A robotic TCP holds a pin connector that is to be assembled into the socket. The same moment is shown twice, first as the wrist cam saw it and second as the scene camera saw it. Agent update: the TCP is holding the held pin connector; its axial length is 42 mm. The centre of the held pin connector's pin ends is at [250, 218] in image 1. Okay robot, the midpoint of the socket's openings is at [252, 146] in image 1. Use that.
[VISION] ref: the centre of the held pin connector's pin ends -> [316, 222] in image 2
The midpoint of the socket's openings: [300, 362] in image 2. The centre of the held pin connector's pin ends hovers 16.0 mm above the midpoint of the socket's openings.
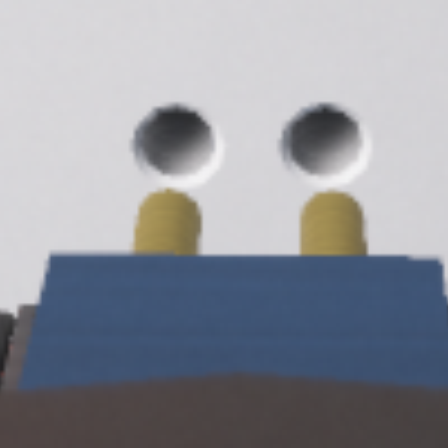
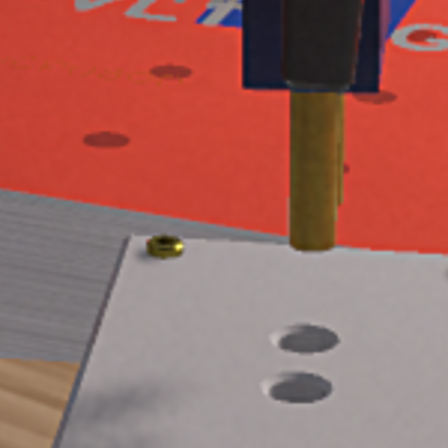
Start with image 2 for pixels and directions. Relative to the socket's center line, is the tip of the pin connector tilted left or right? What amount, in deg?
right, 2 degrees
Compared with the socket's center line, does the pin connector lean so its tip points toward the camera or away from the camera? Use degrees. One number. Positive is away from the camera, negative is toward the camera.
-1
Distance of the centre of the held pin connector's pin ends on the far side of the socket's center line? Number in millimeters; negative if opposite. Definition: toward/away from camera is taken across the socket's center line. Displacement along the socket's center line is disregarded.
0.0
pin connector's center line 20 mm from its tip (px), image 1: [244, 357]
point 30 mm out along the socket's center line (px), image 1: [249, 319]
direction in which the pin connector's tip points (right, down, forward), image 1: [0.02, -0.50, 0.87]
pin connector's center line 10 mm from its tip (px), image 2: [317, 129]
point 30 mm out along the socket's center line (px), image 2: [312, 90]
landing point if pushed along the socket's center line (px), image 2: [310, 363]
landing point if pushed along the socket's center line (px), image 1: [251, 135]
